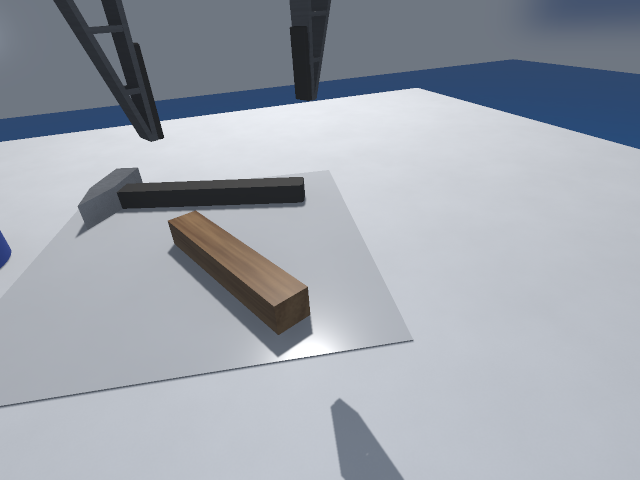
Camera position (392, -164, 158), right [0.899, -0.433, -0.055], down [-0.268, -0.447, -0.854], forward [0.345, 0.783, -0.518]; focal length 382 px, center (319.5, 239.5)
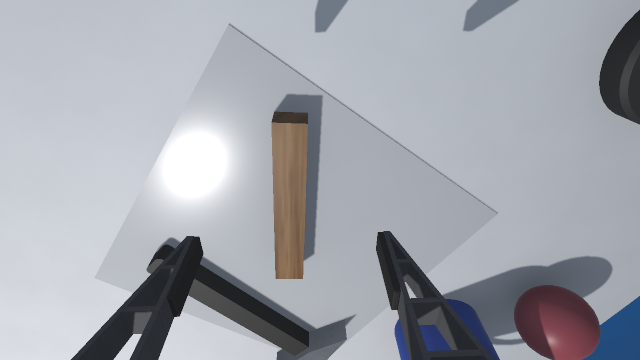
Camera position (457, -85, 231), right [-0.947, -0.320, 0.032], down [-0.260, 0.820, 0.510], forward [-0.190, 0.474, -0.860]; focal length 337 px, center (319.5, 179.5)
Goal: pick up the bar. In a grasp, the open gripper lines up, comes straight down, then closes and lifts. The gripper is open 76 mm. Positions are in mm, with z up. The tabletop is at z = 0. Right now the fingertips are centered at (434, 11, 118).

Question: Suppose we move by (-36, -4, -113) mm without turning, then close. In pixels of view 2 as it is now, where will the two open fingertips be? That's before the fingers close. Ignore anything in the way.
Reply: (293, 147) and (396, 146)

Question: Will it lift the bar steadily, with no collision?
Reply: No.
